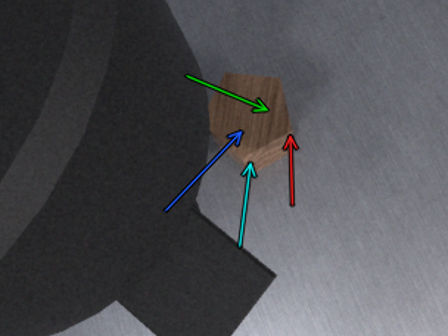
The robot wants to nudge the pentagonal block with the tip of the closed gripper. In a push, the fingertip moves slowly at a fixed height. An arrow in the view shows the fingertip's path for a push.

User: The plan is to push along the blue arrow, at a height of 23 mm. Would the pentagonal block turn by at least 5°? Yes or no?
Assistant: No
